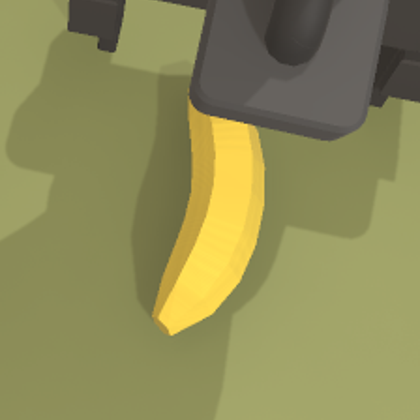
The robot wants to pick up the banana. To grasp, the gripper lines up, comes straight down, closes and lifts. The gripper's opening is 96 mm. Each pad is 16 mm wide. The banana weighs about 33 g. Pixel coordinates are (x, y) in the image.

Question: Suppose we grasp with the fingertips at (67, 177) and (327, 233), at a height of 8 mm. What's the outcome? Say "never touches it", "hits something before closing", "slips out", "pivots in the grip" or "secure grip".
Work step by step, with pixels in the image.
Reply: Way in: clear.
The fingers overlap it by 15 mm from their tips.
Width at the pads: 26 mm
Once gripped, the pads press on it head-on.
Weight: about 33 g
Center of mass: (217, 198), 4 mm horizontally from the middle of where it's gripped
The pads can hold that.
Answer: secure grip
